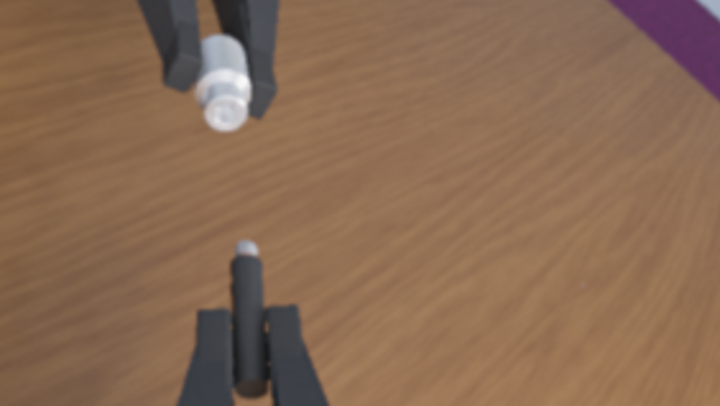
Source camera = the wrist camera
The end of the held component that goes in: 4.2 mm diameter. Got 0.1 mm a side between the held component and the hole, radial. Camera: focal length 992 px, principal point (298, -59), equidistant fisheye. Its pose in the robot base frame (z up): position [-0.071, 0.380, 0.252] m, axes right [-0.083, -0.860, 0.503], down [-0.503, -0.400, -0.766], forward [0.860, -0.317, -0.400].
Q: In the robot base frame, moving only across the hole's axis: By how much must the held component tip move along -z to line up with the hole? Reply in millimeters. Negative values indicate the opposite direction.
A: -14

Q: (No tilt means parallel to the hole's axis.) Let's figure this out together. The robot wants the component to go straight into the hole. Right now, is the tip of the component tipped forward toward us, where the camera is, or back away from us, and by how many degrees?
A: Forward toward us, 2 degrees.

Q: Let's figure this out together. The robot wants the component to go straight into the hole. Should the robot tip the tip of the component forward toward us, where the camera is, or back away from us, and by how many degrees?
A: Back away from us, 2 degrees.

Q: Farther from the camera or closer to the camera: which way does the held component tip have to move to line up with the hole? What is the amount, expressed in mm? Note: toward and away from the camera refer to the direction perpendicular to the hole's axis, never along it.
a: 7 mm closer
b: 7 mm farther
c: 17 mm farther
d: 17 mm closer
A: d

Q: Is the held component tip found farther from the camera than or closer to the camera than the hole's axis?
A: farther

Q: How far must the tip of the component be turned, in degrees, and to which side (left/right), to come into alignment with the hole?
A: 4 degrees, left

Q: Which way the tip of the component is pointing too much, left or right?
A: It points too much to the right.

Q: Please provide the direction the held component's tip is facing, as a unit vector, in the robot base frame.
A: [1.00, -0.04, -0.05]

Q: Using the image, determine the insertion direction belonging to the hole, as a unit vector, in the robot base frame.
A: [0.99, 0.00, -0.12]

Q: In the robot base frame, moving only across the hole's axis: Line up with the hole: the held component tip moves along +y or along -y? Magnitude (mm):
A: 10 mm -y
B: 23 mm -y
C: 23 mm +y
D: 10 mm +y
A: D

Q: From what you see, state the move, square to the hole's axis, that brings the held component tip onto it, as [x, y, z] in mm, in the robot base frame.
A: [1.7, 9.5, 14.1]
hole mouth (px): (226, 114)
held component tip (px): (245, 247)
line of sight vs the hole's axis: 34°
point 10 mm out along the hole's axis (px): (230, 143)
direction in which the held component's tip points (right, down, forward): [-0.07, -0.45, 0.89]
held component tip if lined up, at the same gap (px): (235, 179)
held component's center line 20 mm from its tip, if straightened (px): (256, 320)
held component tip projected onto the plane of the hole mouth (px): (235, 180)
